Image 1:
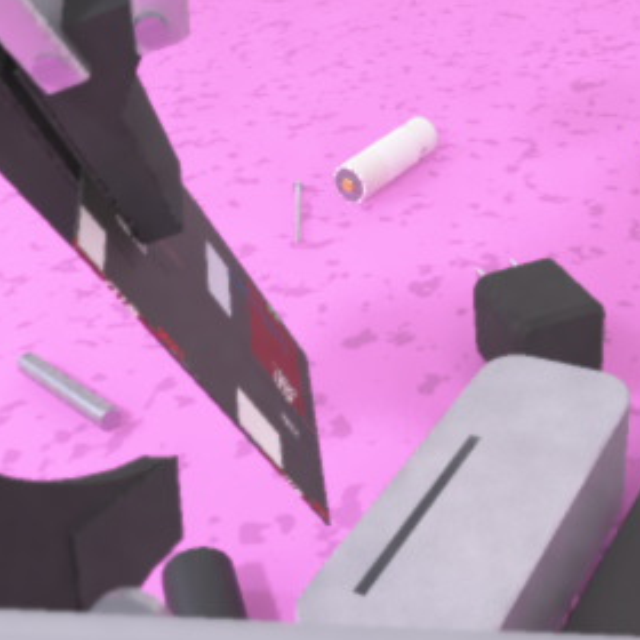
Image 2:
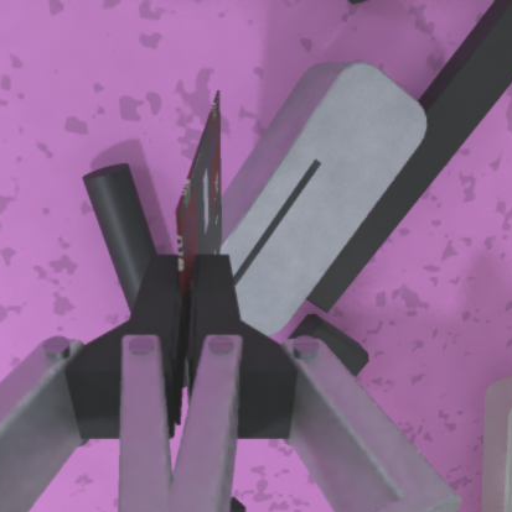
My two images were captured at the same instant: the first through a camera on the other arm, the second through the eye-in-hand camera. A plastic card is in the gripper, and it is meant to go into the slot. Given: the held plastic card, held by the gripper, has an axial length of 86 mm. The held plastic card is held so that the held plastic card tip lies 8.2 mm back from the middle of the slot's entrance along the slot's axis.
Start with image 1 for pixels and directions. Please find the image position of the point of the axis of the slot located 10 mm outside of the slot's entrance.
(418, 475)

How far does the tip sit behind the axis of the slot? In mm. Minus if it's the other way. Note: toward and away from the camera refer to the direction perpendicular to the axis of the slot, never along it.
23.3

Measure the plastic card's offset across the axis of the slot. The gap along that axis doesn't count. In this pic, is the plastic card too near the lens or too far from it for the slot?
Too far

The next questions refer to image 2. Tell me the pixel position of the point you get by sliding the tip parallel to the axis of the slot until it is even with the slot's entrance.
(215, 167)

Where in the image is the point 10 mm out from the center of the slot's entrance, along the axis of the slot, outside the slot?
(282, 231)

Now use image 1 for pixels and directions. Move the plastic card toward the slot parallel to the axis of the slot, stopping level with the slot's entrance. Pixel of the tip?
(322, 460)

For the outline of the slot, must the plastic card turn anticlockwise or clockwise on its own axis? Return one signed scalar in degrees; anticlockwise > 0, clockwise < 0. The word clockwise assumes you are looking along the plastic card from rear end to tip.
-36

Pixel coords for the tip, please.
(316, 435)

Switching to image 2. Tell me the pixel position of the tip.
(219, 171)

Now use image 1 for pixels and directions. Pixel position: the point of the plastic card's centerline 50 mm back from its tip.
(204, 293)

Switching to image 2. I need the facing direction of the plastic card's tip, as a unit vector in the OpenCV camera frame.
[0.09, -0.57, 0.82]

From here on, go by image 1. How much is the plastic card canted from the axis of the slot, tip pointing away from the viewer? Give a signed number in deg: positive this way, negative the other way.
12

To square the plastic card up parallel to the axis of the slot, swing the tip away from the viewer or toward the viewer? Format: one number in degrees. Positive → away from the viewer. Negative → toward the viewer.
-12

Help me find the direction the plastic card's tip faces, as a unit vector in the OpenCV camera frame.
[0.33, 0.51, 0.79]

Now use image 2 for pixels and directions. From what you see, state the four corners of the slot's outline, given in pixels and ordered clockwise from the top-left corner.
(315, 158), (321, 163), (235, 286), (229, 282)

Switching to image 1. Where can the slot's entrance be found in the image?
(422, 508)

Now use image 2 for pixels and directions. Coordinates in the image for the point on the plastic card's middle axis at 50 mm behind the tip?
(203, 242)

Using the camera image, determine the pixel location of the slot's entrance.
(274, 224)

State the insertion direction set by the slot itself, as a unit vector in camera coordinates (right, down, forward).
[-0.19, -0.37, 0.91]

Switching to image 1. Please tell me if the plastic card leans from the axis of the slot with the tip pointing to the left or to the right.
Right

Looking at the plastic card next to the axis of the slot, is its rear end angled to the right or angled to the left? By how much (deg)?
Left, 17 degrees

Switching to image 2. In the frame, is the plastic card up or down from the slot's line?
It's up from the line in the frame.

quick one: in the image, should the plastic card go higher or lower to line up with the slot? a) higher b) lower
b

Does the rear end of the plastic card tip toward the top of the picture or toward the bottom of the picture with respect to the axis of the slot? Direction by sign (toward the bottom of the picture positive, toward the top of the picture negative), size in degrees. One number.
12

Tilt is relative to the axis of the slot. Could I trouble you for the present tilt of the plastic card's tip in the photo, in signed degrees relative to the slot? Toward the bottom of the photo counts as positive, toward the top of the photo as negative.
-12°
